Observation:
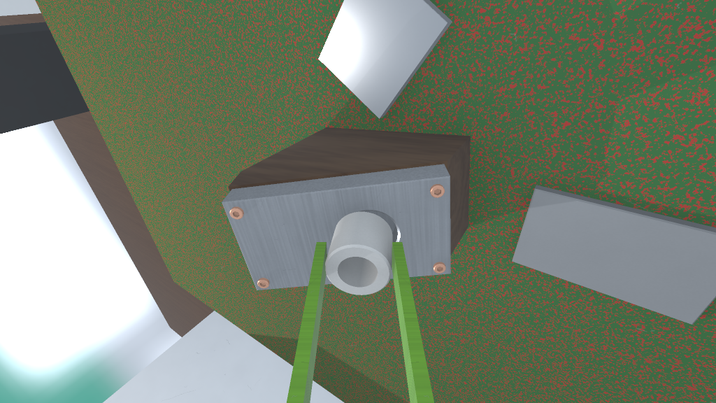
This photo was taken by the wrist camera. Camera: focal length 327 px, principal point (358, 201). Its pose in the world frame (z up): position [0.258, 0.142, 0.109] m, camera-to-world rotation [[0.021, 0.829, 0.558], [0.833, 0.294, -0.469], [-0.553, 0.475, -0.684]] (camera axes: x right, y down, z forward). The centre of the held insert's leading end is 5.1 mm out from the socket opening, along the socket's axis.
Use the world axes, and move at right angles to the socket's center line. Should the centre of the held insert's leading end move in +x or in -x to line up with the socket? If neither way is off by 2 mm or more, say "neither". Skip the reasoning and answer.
+x
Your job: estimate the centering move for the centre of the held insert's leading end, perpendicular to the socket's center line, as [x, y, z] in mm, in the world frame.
[3.5, 2.4, -1.2]
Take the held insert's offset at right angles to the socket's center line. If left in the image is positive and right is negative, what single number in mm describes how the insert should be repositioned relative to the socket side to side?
-2.7 mm
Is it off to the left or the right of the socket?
left
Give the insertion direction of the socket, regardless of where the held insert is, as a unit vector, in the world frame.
[0.08, -0.53, -0.85]
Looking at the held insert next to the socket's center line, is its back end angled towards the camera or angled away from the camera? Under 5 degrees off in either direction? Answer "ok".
ok
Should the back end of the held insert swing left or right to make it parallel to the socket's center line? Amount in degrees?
5 degrees right
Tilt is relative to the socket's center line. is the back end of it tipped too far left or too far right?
left
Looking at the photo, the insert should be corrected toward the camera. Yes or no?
No
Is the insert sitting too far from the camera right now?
No
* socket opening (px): (369, 236)
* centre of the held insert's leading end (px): (363, 236)
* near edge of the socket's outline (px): (370, 212)
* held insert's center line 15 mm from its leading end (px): (359, 259)
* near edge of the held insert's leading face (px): (363, 211)
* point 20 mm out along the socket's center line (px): (369, 265)
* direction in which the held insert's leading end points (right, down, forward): [0.11, -0.51, 0.85]
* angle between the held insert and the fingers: 7 degrees
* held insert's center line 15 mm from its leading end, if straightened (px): (362, 258)
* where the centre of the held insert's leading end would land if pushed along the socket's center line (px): (363, 229)
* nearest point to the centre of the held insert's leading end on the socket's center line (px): (369, 242)
